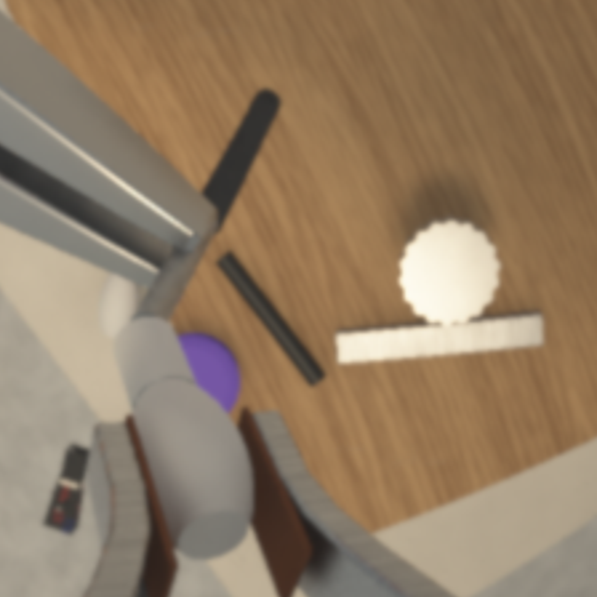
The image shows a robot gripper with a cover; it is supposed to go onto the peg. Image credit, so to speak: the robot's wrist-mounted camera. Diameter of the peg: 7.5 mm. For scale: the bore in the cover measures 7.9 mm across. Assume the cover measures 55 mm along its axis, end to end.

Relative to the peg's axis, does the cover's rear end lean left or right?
Right

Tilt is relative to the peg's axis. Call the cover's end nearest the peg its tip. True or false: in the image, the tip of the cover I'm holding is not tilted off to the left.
False

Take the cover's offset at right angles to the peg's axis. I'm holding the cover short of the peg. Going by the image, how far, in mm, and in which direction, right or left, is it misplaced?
1 mm, right

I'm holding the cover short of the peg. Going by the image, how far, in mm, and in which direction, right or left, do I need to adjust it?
1 mm, left

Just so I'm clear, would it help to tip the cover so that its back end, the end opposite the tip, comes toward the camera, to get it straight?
No

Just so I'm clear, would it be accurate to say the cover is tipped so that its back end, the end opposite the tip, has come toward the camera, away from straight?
Yes
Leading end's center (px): [144, 342]
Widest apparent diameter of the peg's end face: 34 px
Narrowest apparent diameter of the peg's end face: 27 px
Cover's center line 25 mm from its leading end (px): [172, 420]
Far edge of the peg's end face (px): [139, 338]
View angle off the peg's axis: 38°
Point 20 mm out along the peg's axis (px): [115, 379]
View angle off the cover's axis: 39°
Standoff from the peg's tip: 6 mm
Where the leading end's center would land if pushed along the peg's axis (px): [153, 327]
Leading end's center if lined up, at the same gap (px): [137, 341]
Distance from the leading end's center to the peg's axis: 1 mm
